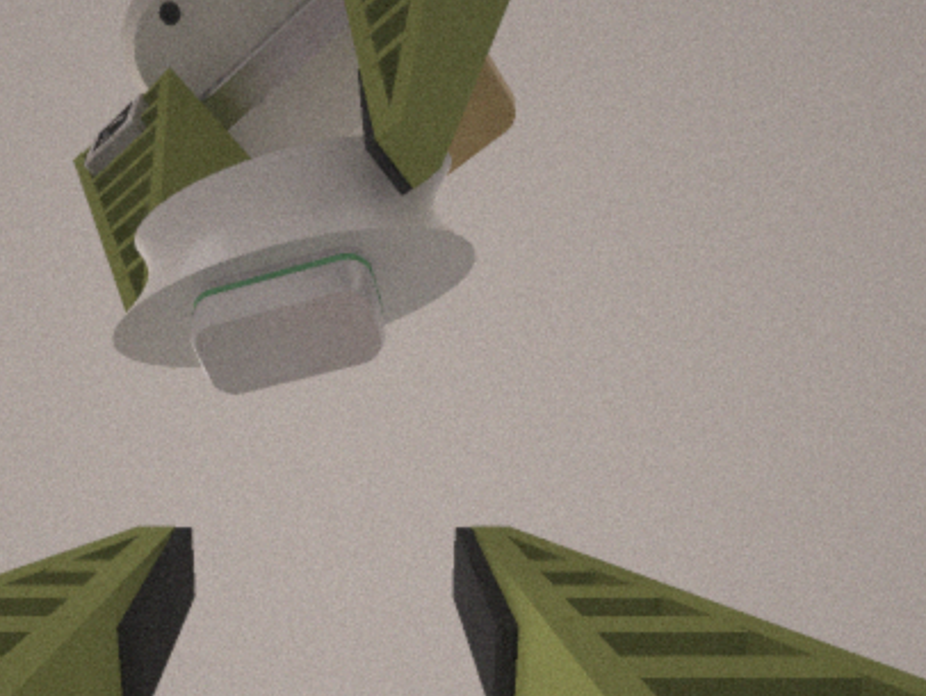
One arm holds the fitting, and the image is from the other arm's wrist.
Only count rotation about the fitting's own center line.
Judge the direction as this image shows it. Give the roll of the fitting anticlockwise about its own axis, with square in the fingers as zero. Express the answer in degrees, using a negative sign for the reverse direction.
-23
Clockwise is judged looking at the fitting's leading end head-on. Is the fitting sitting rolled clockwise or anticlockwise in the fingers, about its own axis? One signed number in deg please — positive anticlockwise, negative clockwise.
-23
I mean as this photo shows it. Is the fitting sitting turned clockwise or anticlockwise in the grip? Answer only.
clockwise
